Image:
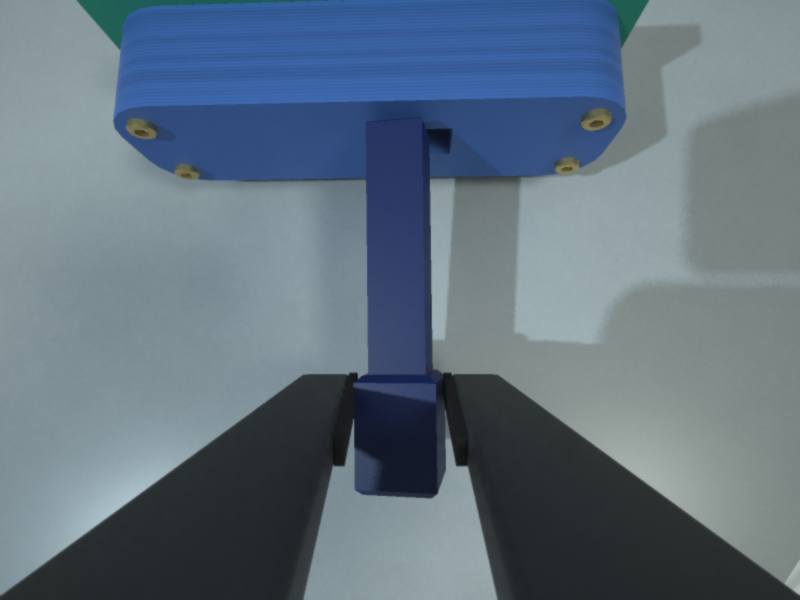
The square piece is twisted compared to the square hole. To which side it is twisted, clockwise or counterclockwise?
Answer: Counterclockwise
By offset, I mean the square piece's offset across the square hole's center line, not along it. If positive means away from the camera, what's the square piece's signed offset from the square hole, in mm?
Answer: -6.6 mm
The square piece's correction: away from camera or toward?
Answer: Away from the camera.
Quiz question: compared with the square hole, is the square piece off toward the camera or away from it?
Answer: Toward it
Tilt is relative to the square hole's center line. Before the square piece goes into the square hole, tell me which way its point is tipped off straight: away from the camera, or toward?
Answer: Toward
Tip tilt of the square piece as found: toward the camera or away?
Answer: As found, the tip is tilted 8° toward the camera.
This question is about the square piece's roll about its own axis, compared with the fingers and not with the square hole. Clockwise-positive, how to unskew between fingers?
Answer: +11°
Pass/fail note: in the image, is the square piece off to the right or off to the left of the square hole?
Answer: Off to the left
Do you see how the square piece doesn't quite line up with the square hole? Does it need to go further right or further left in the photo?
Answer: It needs to go further right.
